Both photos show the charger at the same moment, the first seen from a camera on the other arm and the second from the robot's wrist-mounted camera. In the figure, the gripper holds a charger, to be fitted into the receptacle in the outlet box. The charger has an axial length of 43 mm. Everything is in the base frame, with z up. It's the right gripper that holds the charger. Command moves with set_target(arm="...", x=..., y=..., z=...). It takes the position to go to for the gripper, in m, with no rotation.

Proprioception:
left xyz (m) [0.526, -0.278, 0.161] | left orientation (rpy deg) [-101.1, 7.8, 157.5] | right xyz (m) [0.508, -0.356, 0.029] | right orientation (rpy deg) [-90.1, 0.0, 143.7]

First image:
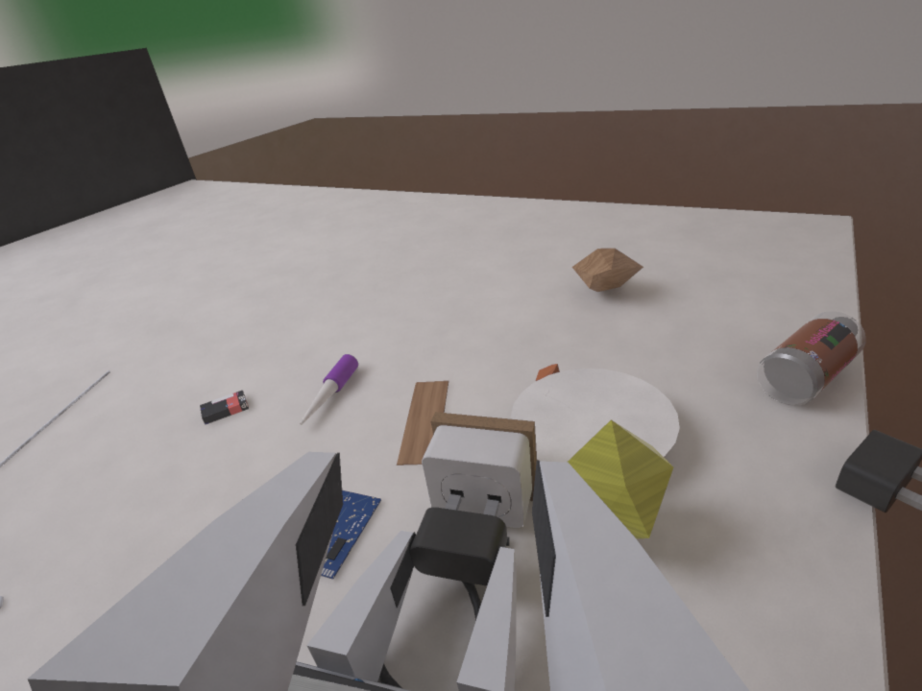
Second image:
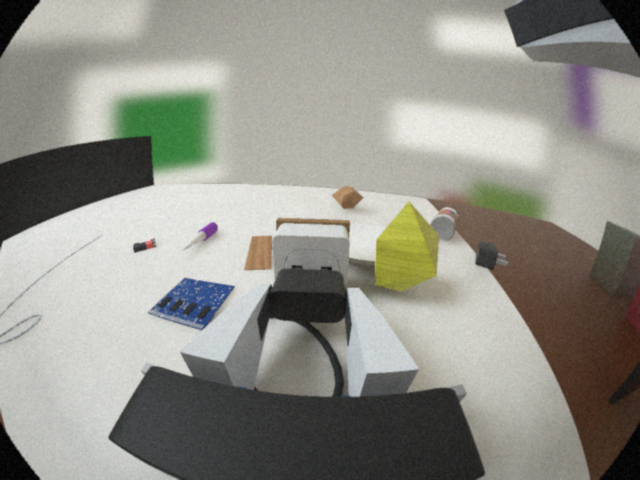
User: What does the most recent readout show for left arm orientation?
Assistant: [-101.1, 7.8, 157.5]

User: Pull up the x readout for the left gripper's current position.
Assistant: 0.526
